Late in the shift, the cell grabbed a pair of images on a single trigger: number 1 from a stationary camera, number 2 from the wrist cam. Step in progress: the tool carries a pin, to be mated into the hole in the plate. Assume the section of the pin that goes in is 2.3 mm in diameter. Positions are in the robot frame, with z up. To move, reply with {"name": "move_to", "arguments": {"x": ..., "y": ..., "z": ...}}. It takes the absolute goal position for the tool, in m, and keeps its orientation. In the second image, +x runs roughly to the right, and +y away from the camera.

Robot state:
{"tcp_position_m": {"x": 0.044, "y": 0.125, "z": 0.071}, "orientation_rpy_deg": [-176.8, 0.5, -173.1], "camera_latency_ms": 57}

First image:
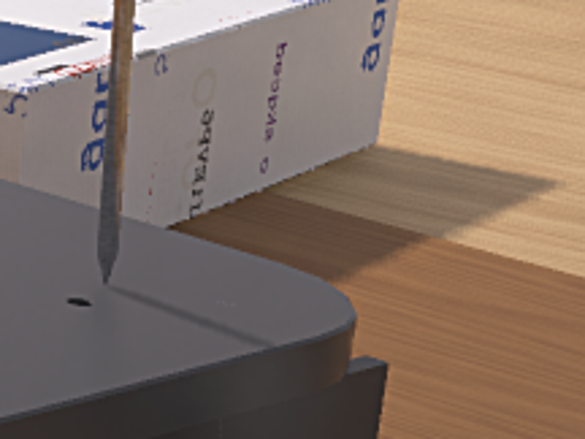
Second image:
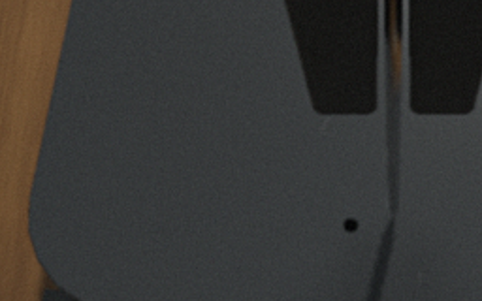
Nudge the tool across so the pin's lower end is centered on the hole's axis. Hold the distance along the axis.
{"name": "move_to", "arguments": {"x": 0.037, "y": 0.122, "z": 0.071}}
